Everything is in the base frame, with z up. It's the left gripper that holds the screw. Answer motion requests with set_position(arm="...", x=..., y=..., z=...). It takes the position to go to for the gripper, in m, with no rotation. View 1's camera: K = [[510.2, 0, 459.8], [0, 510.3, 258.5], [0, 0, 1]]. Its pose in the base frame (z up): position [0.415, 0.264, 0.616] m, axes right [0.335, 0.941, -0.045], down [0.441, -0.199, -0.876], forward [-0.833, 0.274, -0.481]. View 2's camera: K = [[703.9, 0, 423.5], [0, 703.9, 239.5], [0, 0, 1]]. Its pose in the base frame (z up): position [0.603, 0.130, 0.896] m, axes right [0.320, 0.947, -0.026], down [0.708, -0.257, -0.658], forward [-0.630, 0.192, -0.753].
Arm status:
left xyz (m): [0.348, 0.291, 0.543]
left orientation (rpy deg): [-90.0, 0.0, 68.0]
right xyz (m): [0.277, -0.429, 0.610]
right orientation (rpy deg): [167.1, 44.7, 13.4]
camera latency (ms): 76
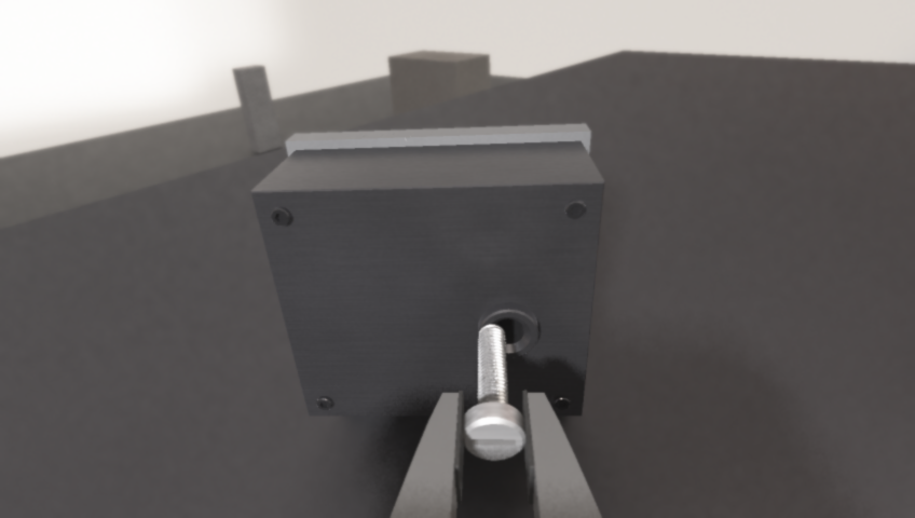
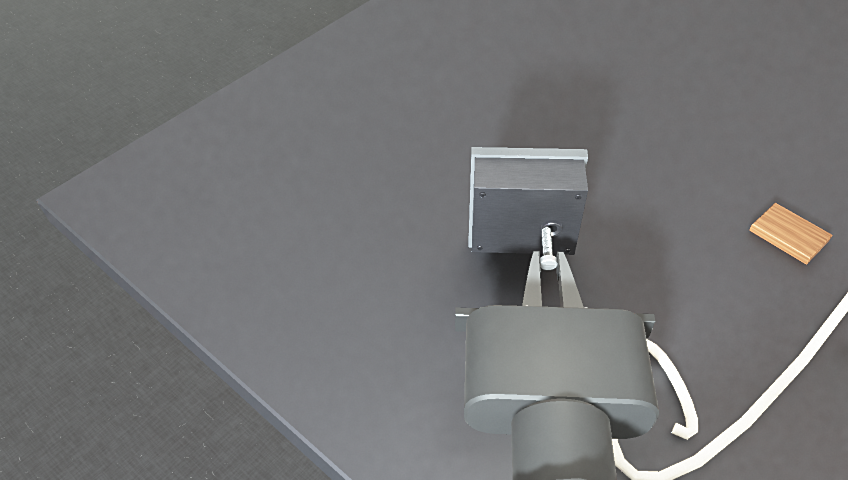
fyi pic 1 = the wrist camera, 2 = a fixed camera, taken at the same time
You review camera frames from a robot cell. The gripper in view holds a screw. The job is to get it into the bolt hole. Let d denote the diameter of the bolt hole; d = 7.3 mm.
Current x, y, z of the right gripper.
[0.277, -0.429, 0.610]
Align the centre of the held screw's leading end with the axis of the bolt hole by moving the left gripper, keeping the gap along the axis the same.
set_position(arm="left", x=0.349, y=0.295, z=0.542)
